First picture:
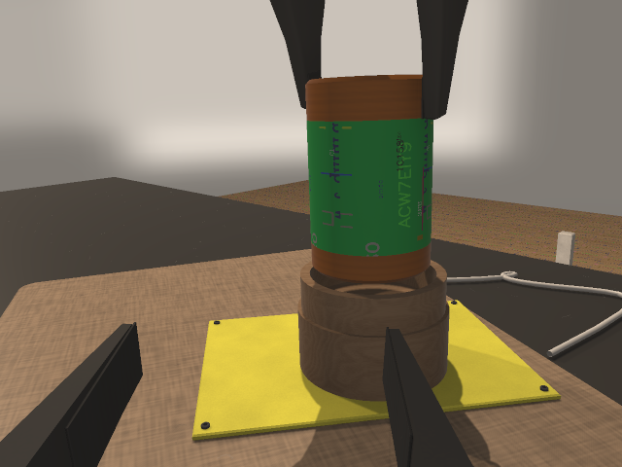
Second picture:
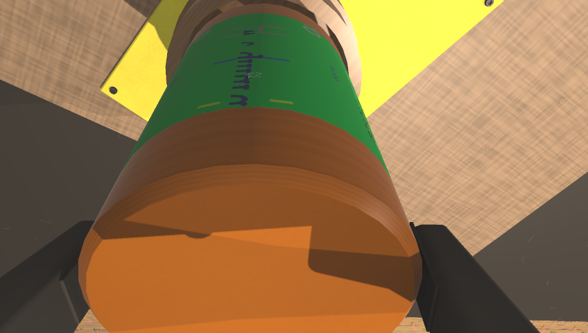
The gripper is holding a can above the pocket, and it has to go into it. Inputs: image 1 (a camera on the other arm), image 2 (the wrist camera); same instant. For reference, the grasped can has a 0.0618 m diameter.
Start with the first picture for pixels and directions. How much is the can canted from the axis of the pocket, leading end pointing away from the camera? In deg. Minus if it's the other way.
-0.3

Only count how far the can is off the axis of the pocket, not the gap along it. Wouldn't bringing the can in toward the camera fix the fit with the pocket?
No

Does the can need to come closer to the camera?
No.
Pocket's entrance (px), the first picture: (372, 271)
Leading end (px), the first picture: (370, 264)
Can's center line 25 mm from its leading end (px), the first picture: (370, 218)
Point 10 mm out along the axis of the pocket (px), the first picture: (372, 253)
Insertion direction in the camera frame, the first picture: [0.03, 0.97, 0.25]
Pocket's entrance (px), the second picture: (265, 86)
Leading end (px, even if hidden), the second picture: (264, 87)
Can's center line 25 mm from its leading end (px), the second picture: (263, 119)
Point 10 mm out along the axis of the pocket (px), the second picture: (264, 98)
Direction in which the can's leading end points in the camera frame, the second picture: [-0.05, -0.59, 0.80]
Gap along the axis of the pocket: 4 mm
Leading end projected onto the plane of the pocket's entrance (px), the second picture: (265, 82)
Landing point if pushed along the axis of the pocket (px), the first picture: (370, 272)

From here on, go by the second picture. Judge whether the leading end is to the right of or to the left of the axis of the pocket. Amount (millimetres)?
0 mm

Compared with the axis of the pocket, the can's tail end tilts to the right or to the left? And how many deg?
0.5 degrees right
